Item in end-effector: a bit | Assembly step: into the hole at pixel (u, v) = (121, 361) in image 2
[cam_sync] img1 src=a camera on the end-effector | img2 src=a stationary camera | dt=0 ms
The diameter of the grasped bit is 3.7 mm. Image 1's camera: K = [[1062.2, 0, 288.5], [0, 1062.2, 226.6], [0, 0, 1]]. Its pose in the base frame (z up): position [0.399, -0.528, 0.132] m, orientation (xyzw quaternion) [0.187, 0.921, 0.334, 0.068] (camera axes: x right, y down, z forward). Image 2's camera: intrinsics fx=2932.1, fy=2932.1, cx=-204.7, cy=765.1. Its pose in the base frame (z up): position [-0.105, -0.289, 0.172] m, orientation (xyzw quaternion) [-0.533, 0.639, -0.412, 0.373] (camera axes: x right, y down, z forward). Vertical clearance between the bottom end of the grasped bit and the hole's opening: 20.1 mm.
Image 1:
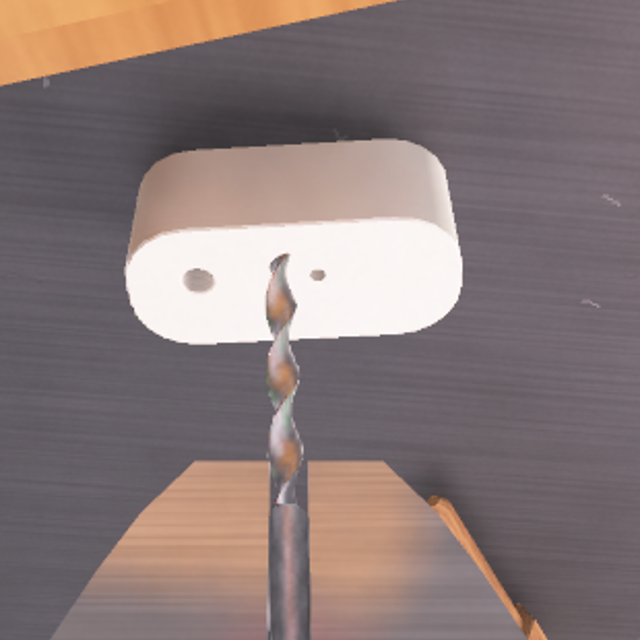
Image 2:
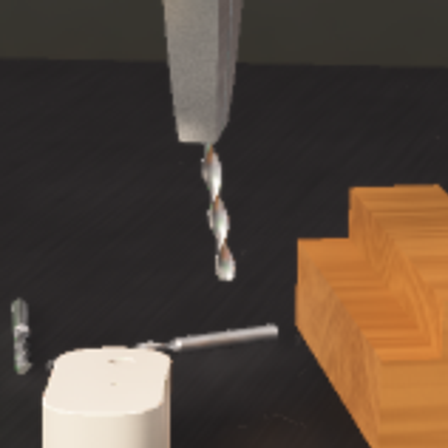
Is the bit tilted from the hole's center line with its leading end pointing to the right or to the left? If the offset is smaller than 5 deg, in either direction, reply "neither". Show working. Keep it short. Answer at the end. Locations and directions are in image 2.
Leading end at (226, 277)
20 mm back along its center line: (212, 175)
If it were straight, that would be at (228, 173)
The difference has a component of 16.2 px to the left
At about 5.33 px/mm, that's 16.2 / 5.33 = 3.0 mm
Its back end leans asin(3.0 / 20) = 9° that way, so its leading end points to the right
Answer: Right
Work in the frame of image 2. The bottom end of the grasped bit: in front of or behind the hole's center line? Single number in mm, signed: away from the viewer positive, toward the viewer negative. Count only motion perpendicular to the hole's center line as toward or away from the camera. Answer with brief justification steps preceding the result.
Image 2: leading end at (226, 277), hole at (121, 361)
Image 1: leading end at (279, 261), hole at (197, 281)
Let g be the gap along the axis, d the offset away from image 2's camera, and s the offset to the right in image 2
s ≈ 20.2 mm
In image 2 it looks 15.6 mm out along the axis: 0.97 g + 0.26 d = 15.6
In image 1 it looks 9.3 mm across the axis (right is positive): -0.97 d - 0.25 s = 9.3
Solving: g = 20.0 mm, d = -14.8 mm
Answer: -14.8
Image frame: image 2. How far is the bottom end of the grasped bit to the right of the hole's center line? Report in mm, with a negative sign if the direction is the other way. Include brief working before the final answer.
Leading end at (226, 277), hole at (121, 361)
Gap along the axis ≈ 20.1 mm
Pushed straight in, it lands at (224, 380)
Its miss has a component of 103.0 px to the right
Scale that way ≈ 5.11 px/mm
Offset = 103.0 / 5.11 = 20.2 mm
Answer: 20.2
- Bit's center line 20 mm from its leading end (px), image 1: (284, 408)
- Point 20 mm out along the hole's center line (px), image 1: (187, 385)
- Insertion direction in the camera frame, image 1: [0.00, -0.64, 0.77]
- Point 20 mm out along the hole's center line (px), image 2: (122, 262)
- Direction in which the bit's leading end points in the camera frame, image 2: [0.19, 0.91, 0.37]
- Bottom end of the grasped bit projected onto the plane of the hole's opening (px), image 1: (280, 159)
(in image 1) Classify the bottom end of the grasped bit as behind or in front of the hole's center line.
In front
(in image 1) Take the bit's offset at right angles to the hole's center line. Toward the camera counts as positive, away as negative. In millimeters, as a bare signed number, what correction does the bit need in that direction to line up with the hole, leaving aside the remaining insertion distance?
-22.7
